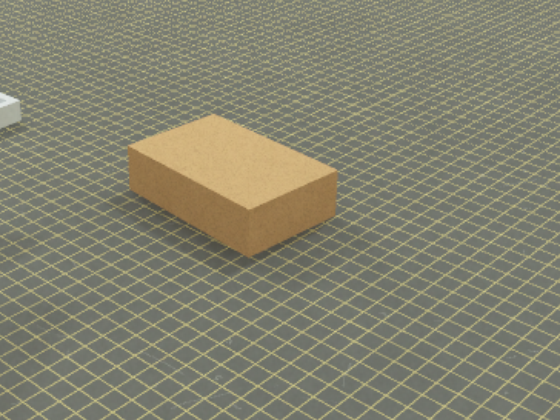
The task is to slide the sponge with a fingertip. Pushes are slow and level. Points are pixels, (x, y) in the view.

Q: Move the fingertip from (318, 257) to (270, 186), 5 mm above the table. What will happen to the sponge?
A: It slides, and turns counterclockwise by about 30° (seen from above).
